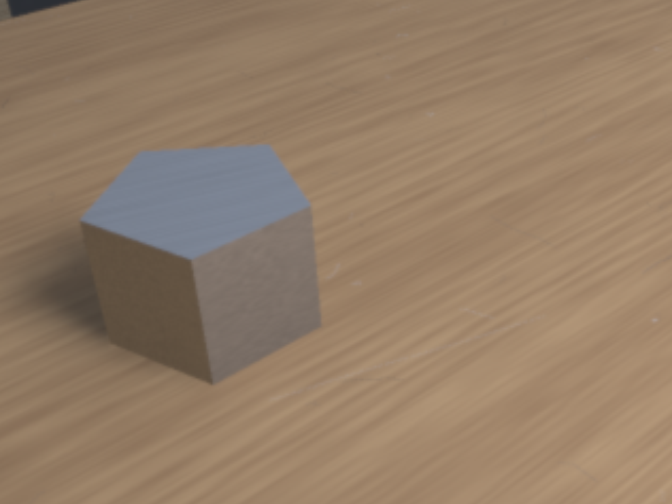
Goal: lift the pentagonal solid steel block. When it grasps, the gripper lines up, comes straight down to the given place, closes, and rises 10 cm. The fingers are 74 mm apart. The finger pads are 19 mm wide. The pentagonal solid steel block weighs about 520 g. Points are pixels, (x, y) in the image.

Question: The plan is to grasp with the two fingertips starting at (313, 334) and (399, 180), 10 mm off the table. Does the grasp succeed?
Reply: No.
